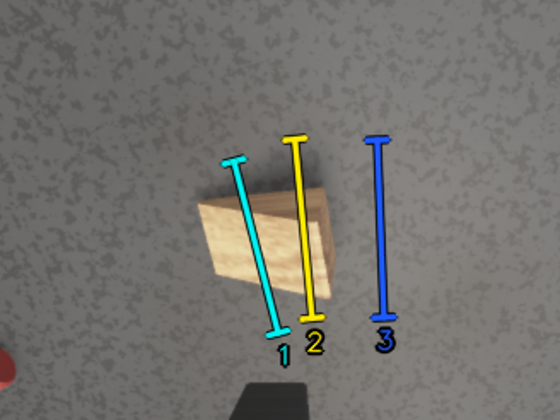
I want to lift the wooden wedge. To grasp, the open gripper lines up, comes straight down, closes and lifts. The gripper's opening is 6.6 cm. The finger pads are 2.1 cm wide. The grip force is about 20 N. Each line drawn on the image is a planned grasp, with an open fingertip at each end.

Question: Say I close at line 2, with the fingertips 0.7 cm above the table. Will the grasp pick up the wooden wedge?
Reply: Yes.
